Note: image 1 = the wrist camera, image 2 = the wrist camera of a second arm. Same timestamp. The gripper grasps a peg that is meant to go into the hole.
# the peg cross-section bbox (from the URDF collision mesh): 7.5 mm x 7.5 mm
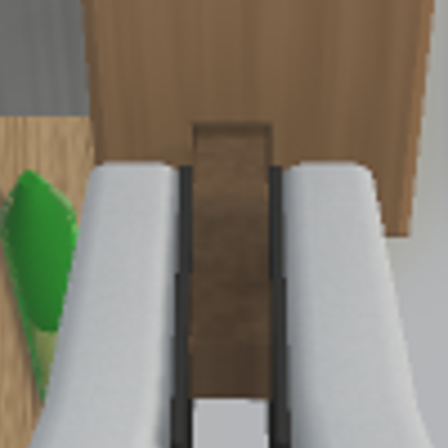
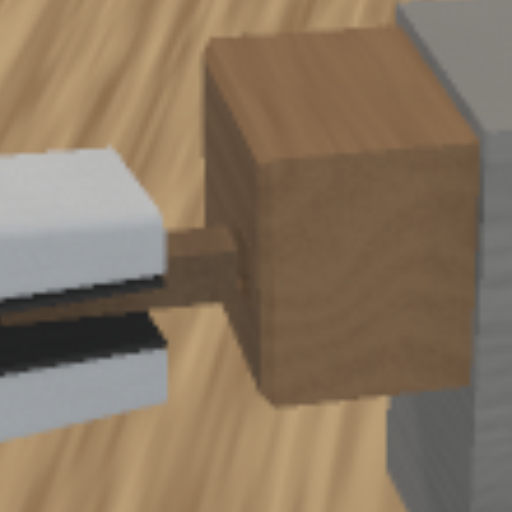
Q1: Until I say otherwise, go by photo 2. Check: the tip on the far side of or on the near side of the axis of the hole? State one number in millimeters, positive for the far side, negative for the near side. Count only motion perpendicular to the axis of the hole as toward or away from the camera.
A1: -0.1
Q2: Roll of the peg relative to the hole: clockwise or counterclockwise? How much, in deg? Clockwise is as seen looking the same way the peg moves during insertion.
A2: 0°
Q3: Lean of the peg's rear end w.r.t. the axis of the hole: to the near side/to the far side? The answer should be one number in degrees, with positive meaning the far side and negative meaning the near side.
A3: 0
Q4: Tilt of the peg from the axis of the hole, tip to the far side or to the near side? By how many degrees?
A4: 0°
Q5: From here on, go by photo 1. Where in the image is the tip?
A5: (231, 164)
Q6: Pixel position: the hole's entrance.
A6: (231, 157)
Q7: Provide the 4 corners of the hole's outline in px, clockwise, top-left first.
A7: (193, 127), (269, 127), (267, 185), (194, 185)
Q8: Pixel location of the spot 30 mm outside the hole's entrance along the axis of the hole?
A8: (230, 355)
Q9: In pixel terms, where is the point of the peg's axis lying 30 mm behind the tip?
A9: (230, 365)
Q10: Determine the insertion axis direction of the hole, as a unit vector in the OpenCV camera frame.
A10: [0.00, -0.63, 0.78]
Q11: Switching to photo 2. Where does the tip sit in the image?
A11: (232, 263)
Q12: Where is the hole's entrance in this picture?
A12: (241, 262)
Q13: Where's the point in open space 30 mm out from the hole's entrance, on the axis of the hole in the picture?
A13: (12, 284)
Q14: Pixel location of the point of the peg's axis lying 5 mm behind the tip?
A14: (194, 267)
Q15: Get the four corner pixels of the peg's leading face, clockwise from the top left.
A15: (226, 225), (237, 250), (238, 301), (226, 275)
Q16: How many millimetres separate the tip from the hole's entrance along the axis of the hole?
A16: 1.3 mm
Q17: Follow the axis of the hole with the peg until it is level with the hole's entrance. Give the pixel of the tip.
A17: (241, 262)
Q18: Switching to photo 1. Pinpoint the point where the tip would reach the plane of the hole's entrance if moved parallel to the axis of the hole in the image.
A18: (231, 157)
